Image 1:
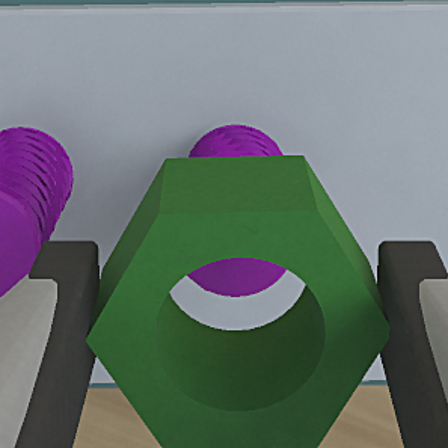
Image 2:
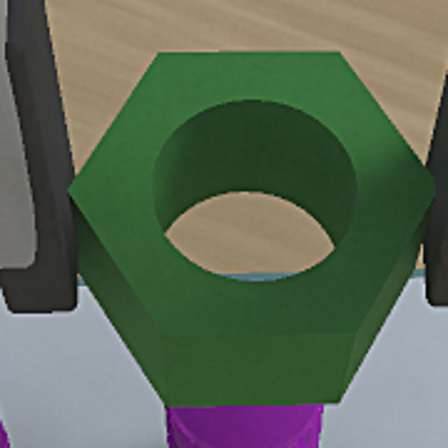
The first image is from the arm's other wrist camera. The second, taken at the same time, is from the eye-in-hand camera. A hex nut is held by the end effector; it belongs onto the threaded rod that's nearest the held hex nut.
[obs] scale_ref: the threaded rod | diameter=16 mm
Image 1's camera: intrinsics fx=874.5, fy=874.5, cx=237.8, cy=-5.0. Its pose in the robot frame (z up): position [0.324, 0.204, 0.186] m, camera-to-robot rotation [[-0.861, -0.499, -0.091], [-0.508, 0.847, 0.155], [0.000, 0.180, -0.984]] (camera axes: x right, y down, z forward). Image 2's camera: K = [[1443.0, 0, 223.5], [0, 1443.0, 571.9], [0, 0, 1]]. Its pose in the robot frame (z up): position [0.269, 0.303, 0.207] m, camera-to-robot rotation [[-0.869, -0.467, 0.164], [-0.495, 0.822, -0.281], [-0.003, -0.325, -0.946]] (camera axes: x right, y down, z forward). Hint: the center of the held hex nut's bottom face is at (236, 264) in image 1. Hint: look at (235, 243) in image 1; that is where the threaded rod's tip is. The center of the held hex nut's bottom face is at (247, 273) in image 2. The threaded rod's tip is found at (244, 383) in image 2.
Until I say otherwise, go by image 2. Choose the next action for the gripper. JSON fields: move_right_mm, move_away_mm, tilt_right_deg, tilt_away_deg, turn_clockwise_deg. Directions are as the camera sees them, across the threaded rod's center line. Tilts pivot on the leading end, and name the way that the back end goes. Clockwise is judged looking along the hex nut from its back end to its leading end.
{"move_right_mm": 0.0, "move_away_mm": -4.1, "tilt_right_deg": -2, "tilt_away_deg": 2, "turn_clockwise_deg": 0}
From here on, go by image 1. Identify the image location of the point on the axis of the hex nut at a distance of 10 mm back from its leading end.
(239, 314)
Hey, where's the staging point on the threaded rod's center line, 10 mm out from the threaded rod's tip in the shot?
(234, 282)
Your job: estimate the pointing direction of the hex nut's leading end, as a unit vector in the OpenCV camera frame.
[-0.03, -0.21, 0.98]
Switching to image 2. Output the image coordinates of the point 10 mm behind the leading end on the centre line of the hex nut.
(252, 212)
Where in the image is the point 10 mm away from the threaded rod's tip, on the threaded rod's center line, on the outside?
(245, 333)
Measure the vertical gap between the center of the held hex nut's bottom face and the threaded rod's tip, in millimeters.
13.4
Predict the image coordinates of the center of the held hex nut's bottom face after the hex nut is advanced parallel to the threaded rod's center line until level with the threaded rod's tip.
(245, 345)
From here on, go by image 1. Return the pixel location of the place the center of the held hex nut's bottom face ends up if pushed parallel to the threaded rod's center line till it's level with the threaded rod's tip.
(236, 212)
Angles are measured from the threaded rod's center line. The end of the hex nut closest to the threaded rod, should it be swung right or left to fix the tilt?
It should be swung right.
